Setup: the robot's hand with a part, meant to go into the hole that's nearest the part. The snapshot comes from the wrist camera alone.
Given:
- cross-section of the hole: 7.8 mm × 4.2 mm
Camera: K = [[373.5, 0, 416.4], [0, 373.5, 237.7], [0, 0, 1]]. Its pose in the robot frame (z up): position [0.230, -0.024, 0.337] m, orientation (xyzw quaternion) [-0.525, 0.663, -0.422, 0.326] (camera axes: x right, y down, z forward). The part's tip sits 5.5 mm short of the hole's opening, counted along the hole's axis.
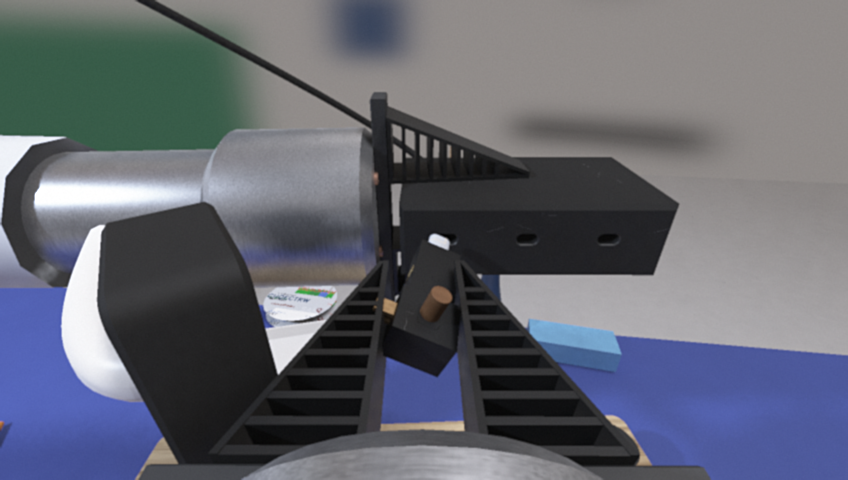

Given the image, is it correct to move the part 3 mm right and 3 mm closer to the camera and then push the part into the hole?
No. That move goes the wrong way. Swing the part's tail end 9° right and 4° closer to the camera, pivoting on its tip. Roll it 23° counterclockwise, as seen from its tail end. Shift the part 3 mm right and 3 mm farther from the camera. Then push it straight in.
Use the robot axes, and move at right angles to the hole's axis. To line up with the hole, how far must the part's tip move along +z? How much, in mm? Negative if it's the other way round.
-3
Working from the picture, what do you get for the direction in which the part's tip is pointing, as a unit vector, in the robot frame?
[0.91, -0.39, 0.15]
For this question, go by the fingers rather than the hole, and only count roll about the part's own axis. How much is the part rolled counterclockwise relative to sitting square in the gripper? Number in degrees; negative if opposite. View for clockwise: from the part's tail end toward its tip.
-22
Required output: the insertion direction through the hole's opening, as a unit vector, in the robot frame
[0.97, -0.25, 0.06]
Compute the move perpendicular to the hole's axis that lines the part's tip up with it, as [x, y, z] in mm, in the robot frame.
[-0.6, -2.9, -2.6]
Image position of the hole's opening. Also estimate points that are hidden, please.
(446, 239)
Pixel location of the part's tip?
(439, 240)
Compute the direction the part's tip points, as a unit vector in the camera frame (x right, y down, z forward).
[0.17, -0.56, 0.81]
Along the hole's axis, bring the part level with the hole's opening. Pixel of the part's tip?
(439, 233)
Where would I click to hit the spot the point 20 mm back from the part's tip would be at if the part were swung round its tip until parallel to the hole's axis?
(441, 272)
